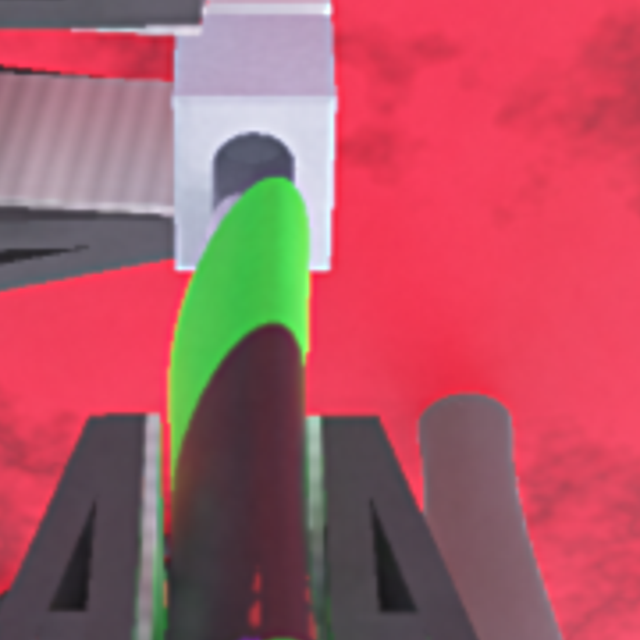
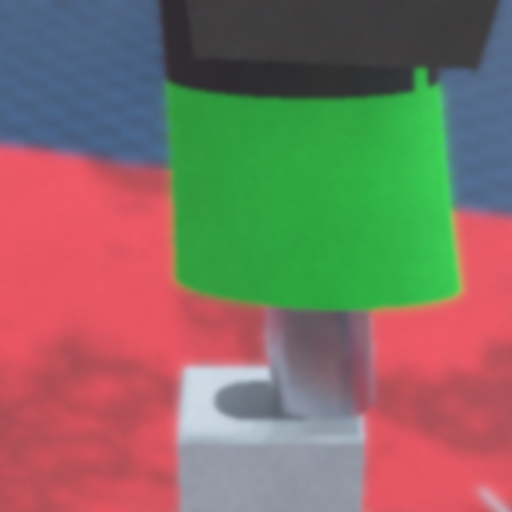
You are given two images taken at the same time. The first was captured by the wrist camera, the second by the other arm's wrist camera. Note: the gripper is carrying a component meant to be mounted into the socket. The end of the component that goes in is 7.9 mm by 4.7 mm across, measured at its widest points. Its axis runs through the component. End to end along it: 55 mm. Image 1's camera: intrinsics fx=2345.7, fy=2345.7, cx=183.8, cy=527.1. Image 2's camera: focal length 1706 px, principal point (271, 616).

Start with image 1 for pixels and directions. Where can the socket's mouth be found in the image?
(253, 188)
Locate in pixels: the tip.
(239, 241)
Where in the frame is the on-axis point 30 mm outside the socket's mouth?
(255, 478)
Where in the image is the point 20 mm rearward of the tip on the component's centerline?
(237, 405)
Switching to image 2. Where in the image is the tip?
(323, 401)
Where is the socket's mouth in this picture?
(271, 400)
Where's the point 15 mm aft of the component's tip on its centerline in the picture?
(310, 217)
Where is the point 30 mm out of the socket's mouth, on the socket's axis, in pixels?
(271, 1)
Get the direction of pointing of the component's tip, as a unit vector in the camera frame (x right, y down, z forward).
[0.08, 0.77, 0.64]
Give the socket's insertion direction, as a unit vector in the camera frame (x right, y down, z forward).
[0.00, 0.77, 0.63]
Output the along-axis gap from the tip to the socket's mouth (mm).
0 mm
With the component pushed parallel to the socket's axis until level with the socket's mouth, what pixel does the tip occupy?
(323, 406)
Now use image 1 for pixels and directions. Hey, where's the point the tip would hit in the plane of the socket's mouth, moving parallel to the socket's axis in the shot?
(239, 237)
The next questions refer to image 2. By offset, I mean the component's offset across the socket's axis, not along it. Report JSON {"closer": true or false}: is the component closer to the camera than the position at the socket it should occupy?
{"closer": true}
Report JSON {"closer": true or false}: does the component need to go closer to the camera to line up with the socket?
{"closer": false}
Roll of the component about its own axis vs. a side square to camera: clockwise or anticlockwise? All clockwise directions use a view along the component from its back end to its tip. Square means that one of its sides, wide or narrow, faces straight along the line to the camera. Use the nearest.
clockwise
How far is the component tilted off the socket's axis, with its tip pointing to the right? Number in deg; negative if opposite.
5
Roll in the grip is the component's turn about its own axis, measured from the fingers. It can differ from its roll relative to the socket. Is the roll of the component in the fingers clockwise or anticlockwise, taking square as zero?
clockwise
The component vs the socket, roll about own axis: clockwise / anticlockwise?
clockwise
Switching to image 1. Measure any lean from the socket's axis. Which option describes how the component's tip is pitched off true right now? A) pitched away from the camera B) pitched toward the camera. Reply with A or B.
A
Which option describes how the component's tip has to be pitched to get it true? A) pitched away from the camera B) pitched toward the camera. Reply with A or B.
B
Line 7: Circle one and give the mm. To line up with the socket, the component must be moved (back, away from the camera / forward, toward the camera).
Forward, toward the camera, 4 mm
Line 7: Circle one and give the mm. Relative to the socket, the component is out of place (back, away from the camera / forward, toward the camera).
Back, away from the camera, 4 mm
